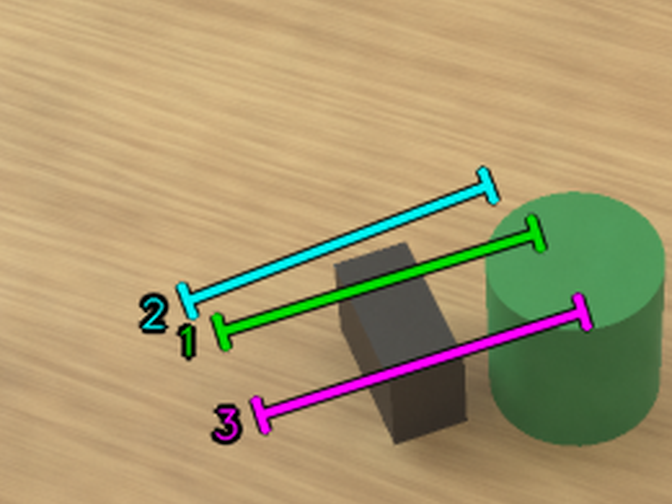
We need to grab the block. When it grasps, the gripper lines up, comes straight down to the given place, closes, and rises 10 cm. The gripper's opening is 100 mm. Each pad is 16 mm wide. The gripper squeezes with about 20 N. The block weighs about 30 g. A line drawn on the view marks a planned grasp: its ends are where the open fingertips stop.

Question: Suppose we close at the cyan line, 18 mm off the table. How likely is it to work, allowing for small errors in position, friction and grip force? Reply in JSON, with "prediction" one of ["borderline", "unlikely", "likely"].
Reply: {"prediction": "unlikely"}
